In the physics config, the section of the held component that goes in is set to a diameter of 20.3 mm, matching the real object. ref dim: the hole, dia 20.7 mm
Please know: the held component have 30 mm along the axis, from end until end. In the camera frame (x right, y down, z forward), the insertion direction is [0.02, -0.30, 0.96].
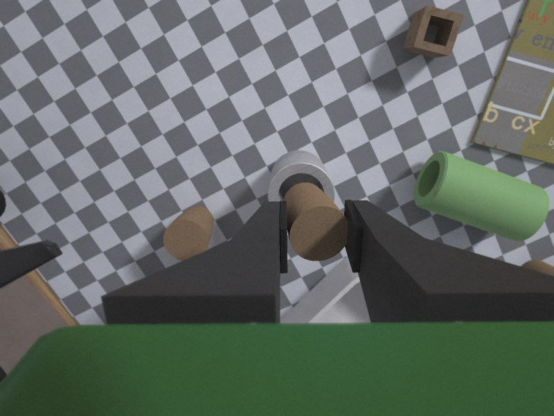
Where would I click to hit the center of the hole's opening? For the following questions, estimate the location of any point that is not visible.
[301, 195]

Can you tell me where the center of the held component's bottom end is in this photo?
[303, 201]

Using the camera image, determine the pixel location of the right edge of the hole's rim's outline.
[324, 191]

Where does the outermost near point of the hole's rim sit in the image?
[297, 173]

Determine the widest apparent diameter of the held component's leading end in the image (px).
41

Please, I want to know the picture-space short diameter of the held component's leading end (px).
37

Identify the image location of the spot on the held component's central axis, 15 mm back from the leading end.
[311, 216]

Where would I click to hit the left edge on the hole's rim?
[278, 199]

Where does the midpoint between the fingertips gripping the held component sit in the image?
[315, 220]

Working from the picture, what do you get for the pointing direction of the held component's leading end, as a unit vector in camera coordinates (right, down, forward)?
[-0.13, -0.40, 0.91]

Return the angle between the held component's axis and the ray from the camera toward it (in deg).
25

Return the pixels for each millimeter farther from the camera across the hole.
2.1

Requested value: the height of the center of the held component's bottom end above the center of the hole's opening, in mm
12.7

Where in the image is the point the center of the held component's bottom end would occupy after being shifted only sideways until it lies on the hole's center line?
[302, 203]

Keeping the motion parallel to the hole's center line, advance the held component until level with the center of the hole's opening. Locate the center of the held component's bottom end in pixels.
[302, 193]

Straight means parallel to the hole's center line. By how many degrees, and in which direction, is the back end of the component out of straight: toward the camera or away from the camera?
8°, away from the camera

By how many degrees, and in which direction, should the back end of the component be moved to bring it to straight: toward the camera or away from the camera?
8°, toward the camera

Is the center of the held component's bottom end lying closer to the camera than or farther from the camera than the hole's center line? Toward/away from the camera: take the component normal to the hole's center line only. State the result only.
closer

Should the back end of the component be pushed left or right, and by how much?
Left, 7°

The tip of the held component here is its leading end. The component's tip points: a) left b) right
a
